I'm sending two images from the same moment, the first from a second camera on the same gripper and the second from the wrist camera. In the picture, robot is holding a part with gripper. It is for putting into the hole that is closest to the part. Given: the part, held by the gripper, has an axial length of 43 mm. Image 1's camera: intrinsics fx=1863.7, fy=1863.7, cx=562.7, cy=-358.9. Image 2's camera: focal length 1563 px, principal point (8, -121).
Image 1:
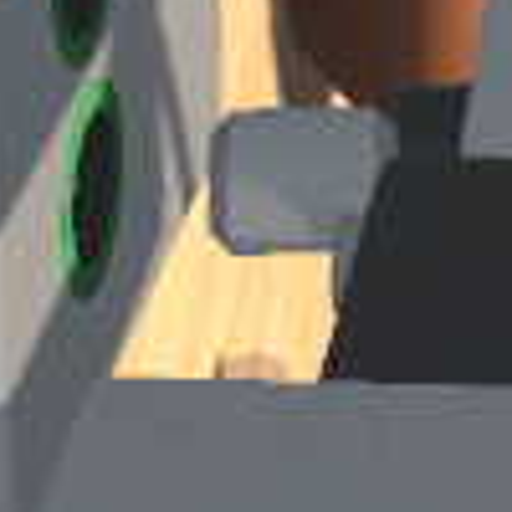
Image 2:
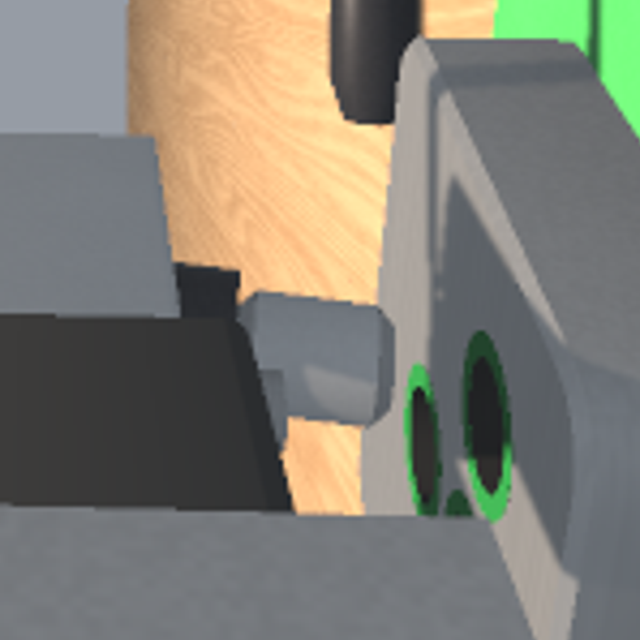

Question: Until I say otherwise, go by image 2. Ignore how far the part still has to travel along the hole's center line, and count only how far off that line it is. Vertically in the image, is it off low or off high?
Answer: High
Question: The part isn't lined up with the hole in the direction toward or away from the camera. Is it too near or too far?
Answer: Too far
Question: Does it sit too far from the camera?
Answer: Yes.
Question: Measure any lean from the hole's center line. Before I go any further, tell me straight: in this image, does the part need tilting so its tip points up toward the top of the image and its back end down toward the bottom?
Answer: Yes
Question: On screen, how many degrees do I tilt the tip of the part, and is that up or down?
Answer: 6°, up
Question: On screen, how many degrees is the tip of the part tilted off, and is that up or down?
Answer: 6°, down
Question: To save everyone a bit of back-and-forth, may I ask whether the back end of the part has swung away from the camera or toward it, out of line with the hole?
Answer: Away
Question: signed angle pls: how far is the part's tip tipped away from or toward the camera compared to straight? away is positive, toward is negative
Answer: -6°
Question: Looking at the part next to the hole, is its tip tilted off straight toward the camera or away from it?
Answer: Its tip is tilted off toward the camera.
